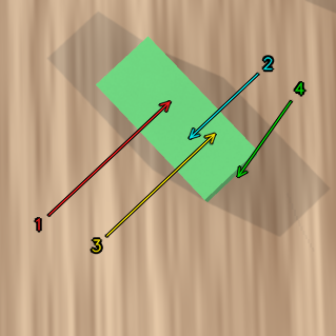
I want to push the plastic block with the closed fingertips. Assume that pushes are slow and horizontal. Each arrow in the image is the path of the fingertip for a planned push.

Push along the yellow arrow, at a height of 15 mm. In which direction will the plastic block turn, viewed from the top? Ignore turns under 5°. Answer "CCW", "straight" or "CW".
CCW
